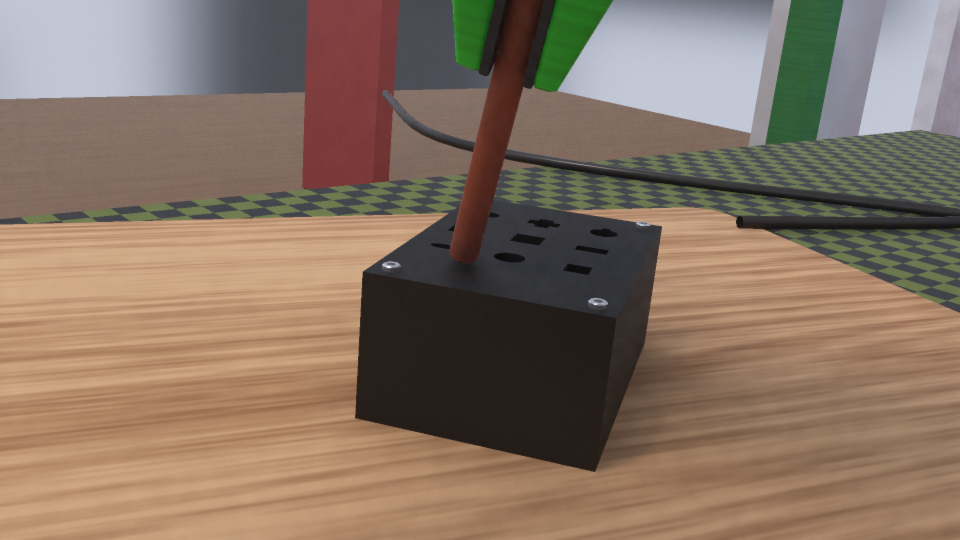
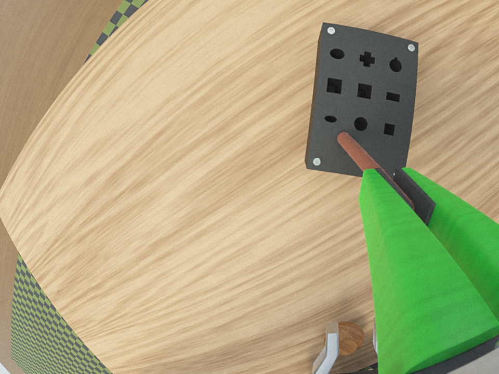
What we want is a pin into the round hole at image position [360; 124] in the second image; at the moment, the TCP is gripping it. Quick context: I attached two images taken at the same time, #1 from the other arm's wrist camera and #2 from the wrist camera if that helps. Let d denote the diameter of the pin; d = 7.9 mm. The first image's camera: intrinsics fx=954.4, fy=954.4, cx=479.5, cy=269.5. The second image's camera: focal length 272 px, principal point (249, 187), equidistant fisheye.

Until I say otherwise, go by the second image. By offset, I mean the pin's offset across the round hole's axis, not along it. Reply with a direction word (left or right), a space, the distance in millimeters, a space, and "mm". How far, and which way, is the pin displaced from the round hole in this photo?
left 11.3 mm
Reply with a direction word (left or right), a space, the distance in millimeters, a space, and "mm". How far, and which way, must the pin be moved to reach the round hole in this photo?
right 11.3 mm
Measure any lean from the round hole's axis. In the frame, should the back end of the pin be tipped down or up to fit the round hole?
up
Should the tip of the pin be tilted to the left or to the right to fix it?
The tip should be tilted to the right.
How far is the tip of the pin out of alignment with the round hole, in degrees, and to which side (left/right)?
11 degrees, left
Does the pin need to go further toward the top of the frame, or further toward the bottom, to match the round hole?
Further toward the top
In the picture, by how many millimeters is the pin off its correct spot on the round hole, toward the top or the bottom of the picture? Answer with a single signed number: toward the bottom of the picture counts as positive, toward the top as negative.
+8.9 mm
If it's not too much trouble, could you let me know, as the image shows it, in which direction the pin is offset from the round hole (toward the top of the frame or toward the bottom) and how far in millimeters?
Toward the bottom of the frame, 8.9 mm
